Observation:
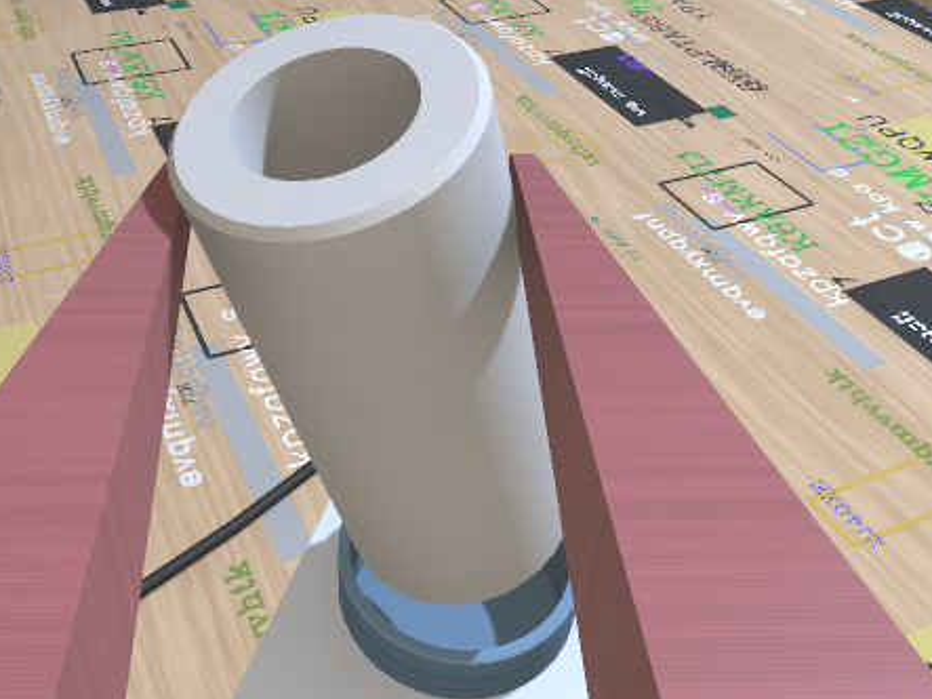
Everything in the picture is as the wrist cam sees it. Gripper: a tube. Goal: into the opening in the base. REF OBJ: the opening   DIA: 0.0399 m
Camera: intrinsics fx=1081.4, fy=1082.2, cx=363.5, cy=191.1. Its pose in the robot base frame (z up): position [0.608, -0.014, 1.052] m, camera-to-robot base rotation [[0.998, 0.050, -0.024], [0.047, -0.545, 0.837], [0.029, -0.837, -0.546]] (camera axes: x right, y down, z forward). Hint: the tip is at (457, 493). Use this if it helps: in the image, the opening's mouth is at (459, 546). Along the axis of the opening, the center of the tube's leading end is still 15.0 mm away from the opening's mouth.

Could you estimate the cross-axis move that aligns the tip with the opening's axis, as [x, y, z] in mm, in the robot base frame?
[1.2, -0.2, 0.0]
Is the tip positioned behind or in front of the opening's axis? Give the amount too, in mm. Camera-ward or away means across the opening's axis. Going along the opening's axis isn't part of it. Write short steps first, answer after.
Tip at (457, 493), opening at (459, 546)
Gap along the axis ≈ 15.0 mm
Pushed straight in, it lands at (453, 545)
Its miss has a component of 0.4 px away from the viewer
Scale that way ≈ 4.77 px/mm
Offset = 0.4 / 4.77 = 0.1 mm
So: 0.1 mm behind
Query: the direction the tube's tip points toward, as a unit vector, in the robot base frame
[0.26, 0.20, -0.95]
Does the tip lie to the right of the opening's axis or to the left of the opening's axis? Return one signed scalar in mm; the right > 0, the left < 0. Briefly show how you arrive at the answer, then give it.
Tip at (457, 493), opening at (459, 546)
Gap along the axis ≈ 15.0 mm
Pushed straight in, it lands at (453, 545)
Its miss has a component of 6.7 px to the left
Scale that way ≈ 5.56 px/mm
Offset = 6.7 / 5.56 = 1.2 mm
So: -1.2
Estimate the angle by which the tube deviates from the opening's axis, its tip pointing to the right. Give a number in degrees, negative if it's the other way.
13
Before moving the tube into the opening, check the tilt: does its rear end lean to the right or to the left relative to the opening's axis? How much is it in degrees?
13 deg left
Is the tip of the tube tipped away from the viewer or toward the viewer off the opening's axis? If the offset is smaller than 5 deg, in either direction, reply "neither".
Away
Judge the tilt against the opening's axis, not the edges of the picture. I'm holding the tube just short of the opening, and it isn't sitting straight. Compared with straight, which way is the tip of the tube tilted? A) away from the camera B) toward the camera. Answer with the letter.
A
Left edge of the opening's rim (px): (351, 533)
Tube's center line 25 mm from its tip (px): (429, 412)
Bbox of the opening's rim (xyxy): [349, 457, 570, 650]
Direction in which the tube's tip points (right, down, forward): [0.24, 0.70, 0.68]
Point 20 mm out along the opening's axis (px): (466, 476)
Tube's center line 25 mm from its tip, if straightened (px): (465, 395)
